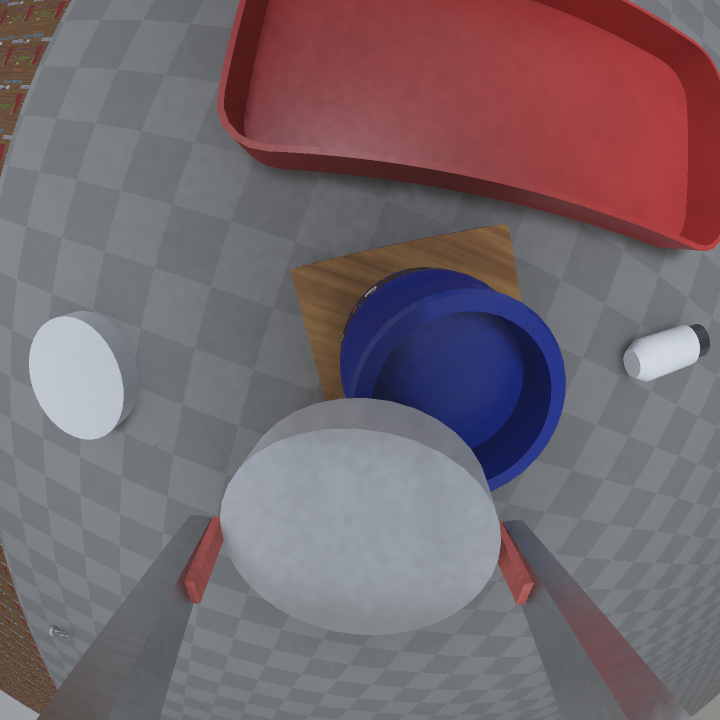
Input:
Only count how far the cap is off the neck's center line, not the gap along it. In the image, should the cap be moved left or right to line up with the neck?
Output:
Right

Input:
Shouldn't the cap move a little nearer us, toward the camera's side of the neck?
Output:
Yes

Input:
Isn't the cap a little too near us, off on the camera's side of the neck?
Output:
No

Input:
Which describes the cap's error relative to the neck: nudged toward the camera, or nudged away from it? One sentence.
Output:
It's nudged away from the camera.

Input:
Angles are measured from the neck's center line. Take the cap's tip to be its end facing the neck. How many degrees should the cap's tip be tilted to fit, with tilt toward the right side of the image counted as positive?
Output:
-8°

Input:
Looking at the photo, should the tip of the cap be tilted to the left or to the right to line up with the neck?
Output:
To the left.

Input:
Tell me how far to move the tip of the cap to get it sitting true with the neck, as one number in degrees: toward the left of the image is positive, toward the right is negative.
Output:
8°
